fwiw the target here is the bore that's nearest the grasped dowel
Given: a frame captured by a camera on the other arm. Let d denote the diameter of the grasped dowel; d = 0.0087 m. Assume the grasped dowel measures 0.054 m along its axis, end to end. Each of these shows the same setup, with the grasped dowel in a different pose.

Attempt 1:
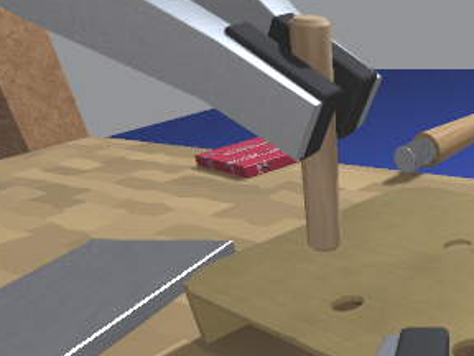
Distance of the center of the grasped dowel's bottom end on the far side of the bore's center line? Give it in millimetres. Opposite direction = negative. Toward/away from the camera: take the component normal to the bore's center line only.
-5.8

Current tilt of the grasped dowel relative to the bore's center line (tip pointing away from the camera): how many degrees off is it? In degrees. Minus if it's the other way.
6.8

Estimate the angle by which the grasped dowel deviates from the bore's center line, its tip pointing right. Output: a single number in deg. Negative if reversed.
-8.4
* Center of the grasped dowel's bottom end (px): (325, 245)
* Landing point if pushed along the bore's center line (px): (341, 313)

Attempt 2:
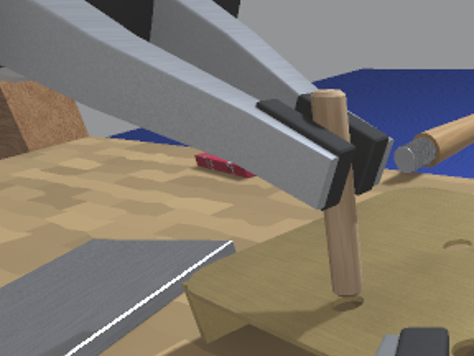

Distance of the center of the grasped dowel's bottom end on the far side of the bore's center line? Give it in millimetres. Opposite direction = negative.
1.1

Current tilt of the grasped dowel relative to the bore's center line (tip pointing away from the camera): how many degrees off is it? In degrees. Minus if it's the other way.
-2.8

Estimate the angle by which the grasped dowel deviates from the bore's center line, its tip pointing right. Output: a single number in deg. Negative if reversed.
-6.4
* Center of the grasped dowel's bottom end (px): (348, 293)
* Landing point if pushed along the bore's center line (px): (350, 300)
